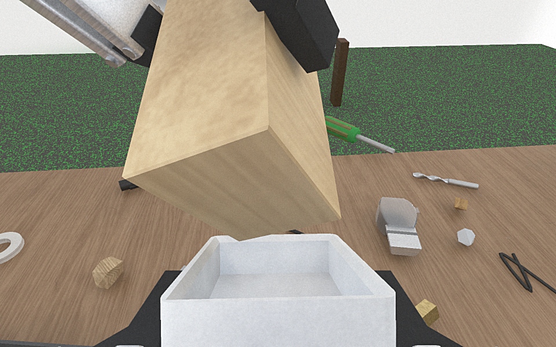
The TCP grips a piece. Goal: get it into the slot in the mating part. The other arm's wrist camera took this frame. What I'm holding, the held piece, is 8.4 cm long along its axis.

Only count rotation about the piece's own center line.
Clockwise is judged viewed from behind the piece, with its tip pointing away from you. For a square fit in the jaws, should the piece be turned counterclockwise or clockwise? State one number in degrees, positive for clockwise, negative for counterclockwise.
11

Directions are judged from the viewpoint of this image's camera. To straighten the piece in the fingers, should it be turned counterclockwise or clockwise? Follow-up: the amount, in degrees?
Counterclockwise, 11 degrees

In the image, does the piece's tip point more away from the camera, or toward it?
Toward

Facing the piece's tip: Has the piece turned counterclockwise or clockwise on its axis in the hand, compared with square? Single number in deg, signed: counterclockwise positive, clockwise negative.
-11

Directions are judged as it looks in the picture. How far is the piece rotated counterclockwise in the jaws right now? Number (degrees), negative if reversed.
-11
